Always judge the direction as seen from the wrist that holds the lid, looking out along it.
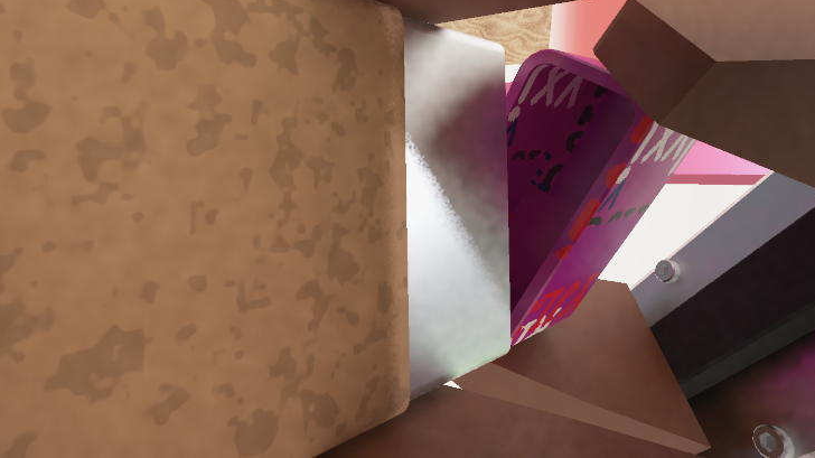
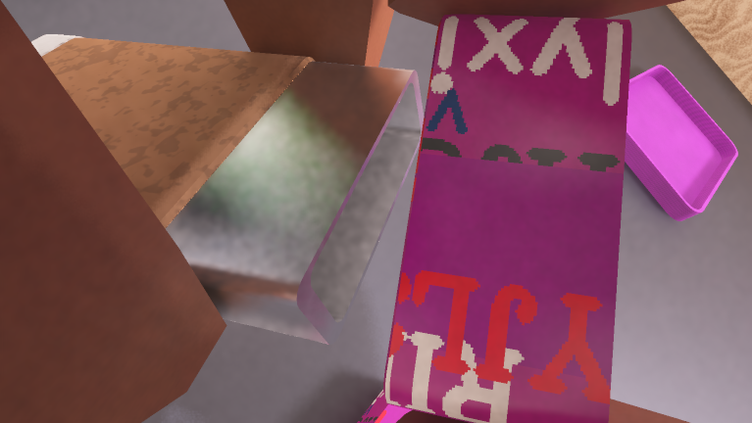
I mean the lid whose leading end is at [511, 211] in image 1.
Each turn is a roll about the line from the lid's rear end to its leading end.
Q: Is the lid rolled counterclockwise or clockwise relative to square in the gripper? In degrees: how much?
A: clockwise, 10°
